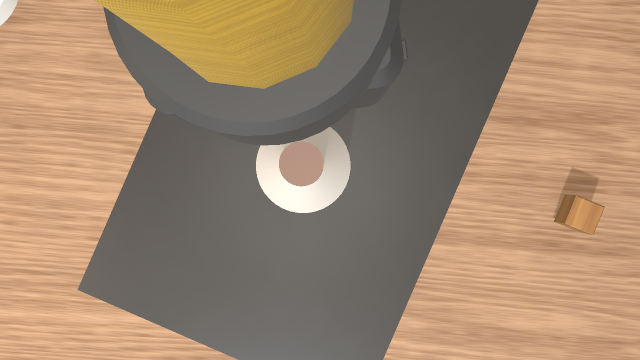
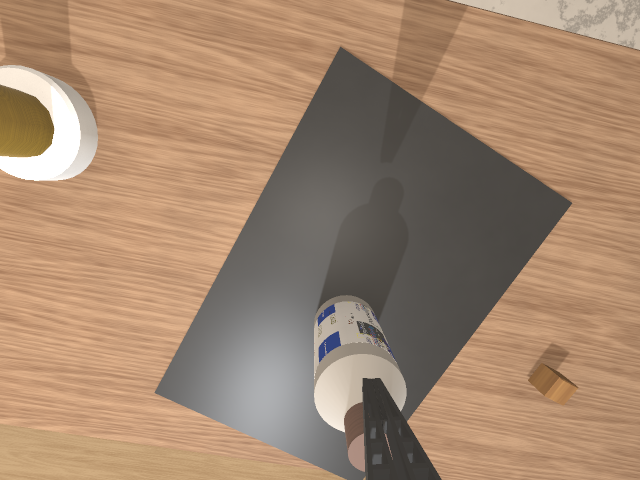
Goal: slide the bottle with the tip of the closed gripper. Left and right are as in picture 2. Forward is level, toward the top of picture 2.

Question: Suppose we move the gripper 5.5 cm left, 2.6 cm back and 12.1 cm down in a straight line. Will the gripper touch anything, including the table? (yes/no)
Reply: yes
